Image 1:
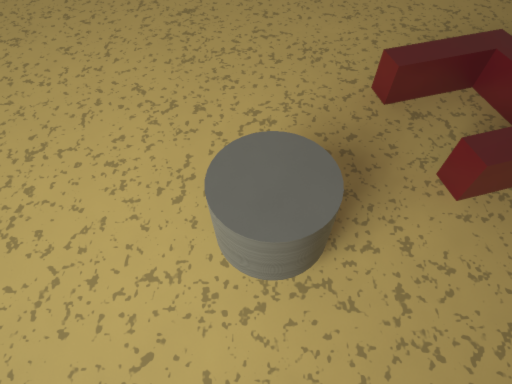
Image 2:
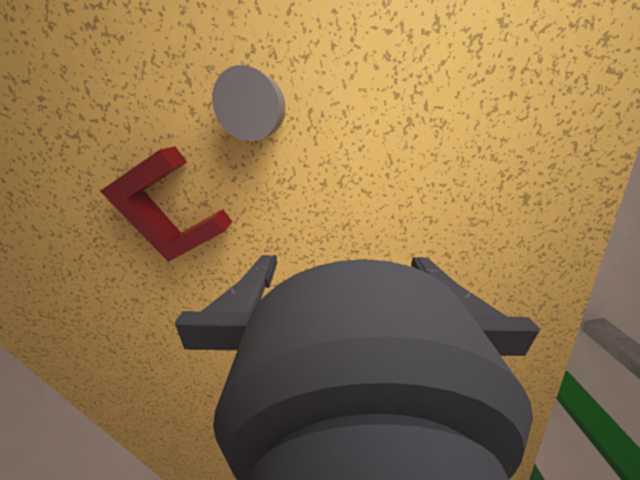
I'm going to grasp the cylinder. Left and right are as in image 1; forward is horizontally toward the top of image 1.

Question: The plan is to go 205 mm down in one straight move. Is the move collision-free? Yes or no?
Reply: Yes
